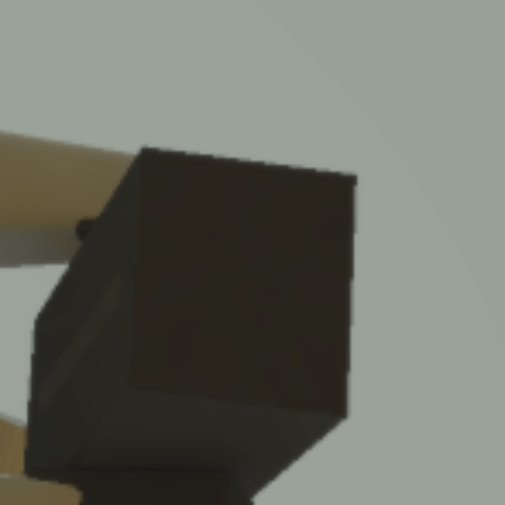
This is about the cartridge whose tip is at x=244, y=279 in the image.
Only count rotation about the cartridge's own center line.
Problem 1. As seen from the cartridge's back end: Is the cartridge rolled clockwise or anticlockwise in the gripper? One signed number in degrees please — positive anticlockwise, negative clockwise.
-7
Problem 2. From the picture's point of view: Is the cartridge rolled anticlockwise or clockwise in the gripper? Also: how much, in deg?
7° anticlockwise
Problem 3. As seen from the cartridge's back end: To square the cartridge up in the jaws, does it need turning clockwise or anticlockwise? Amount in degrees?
7° anticlockwise
